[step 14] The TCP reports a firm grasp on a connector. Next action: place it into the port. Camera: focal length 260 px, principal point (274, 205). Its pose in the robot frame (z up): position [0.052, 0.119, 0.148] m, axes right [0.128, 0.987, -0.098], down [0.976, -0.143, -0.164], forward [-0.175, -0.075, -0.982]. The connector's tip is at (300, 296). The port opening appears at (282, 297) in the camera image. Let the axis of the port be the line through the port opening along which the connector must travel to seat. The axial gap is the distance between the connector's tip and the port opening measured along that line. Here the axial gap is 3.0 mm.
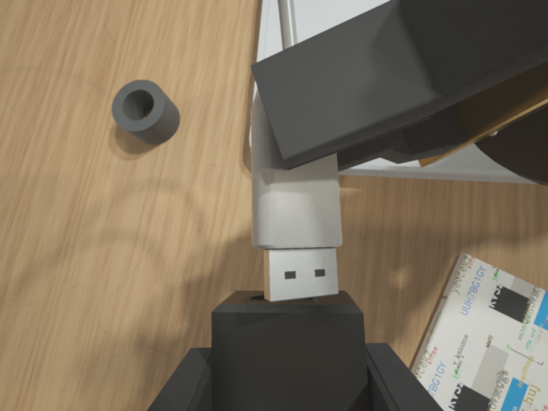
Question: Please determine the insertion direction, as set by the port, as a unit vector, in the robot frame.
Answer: [0.99, -0.11, -0.05]
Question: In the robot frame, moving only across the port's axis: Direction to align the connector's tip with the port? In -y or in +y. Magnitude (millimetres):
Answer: -y, 4 mm
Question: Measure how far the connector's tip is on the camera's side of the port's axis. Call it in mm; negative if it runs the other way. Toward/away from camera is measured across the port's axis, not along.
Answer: 12
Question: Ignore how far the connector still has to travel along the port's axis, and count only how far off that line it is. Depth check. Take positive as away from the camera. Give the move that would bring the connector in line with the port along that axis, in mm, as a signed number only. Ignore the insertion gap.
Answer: +12
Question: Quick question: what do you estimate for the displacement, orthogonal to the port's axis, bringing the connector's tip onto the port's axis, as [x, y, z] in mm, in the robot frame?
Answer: [-1.1, -4.2, -12.0]
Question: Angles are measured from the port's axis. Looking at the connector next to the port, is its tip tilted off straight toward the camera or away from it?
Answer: Its tip is tilted off toward the camera.
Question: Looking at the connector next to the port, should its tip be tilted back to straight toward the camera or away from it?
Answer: Its tip should be tilted back away from the camera.
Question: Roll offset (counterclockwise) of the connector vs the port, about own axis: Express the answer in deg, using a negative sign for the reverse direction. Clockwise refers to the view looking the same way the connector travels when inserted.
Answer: 30
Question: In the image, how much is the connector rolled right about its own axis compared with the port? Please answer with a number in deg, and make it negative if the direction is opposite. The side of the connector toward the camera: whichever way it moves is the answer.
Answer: 30
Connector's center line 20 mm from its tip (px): (296, 191)
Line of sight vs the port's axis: 77°
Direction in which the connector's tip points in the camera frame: [0.02, 0.99, -0.16]
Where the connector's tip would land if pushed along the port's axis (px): (300, 313)
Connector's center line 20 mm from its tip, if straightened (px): (296, 190)
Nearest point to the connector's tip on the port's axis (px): (281, 284)
